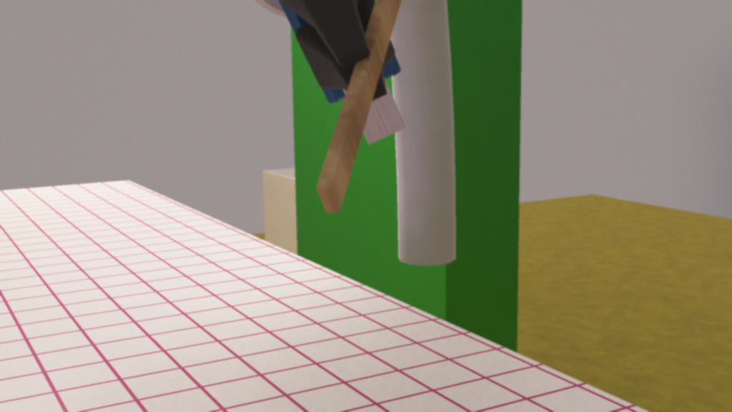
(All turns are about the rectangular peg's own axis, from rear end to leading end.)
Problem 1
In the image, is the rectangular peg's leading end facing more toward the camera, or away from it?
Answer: toward

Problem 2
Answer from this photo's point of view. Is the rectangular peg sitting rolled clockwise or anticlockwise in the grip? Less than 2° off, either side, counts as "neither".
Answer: clockwise

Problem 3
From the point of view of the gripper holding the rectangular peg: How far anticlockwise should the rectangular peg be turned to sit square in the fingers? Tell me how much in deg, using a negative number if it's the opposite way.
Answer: -8.2

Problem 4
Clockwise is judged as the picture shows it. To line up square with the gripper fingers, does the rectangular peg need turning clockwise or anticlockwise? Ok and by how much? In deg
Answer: 8.2° anticlockwise

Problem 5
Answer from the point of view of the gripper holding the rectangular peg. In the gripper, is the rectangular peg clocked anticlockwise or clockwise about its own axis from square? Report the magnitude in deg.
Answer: 8.2° anticlockwise
